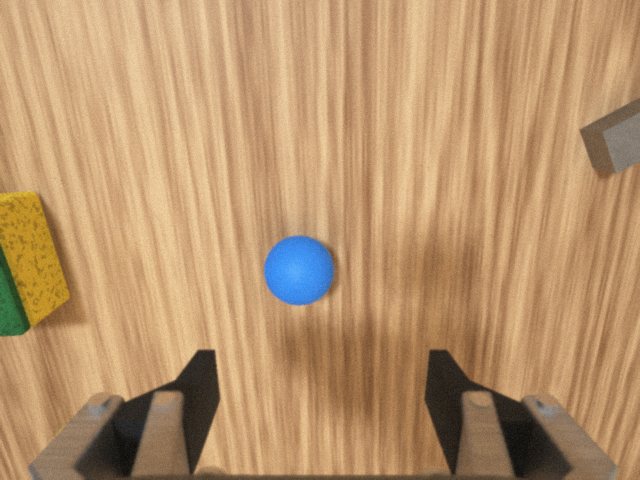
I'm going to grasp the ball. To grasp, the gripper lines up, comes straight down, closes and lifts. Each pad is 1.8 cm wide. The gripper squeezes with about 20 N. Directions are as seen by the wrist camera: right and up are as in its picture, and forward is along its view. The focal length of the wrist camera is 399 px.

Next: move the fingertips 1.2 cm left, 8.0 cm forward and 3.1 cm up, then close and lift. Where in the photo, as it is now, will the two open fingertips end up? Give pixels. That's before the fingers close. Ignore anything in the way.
[234, 257] and [358, 257]

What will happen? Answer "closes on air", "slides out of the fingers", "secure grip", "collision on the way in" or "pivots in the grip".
secure grip
